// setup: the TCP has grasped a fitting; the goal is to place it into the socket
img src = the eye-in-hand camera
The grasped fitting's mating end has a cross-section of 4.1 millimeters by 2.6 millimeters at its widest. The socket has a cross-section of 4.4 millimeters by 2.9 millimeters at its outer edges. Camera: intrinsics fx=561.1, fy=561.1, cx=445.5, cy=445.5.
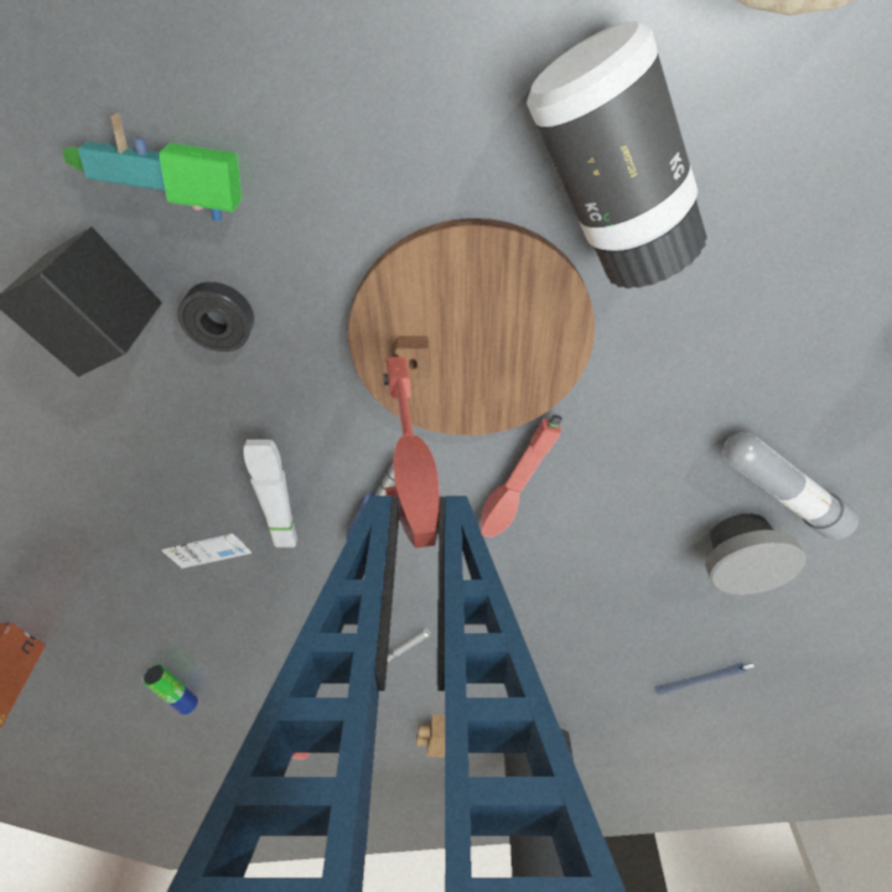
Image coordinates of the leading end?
(395, 359)
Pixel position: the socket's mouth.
(412, 364)
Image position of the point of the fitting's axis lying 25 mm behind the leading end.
(403, 405)
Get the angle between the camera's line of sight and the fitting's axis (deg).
32
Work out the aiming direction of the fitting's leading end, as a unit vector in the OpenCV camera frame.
[-0.15, -0.64, 0.75]
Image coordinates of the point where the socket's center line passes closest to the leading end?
(412, 375)
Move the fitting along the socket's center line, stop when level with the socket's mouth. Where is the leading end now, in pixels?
(396, 347)
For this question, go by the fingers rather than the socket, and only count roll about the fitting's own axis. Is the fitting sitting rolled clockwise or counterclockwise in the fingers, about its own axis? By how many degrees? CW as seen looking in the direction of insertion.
Unclear from this view: somewhere between 12° clockwise and 17° counterclockwise. A closer look or another angle would help.
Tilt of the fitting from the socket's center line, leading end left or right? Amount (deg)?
8° left
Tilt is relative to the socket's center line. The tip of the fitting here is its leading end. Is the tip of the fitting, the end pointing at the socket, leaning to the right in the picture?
No
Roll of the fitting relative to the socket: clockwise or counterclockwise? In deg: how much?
Hard to tell from this view: somewhere between 24° clockwise and 5° counterclockwise. I'd look again from closer, or from another side.
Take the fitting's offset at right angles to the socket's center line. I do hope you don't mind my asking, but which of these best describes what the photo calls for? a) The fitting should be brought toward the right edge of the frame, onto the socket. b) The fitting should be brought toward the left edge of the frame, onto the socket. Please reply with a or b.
a
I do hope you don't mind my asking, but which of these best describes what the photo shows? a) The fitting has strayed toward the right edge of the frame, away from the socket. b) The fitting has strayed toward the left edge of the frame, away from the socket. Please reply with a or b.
b
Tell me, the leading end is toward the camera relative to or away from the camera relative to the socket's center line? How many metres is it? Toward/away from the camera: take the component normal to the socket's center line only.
0.0058 m toward
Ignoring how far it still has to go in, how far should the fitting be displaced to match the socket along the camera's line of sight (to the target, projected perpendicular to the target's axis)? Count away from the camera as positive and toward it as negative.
+5.8 mm
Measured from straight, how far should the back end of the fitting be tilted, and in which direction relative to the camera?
5°, away from the camera
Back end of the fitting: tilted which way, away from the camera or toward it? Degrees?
Toward the camera, 5°
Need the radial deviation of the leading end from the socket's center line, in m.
0.0082
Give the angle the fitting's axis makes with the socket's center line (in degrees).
9
